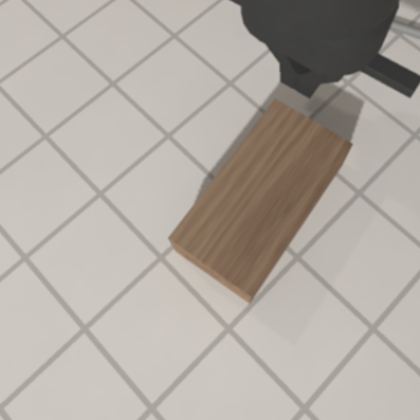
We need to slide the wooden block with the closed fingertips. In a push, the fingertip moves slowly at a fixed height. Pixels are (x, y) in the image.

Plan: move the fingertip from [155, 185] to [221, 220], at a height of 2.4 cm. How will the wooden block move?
It slides, and turns counterclockwise by about 20° (seen from above).
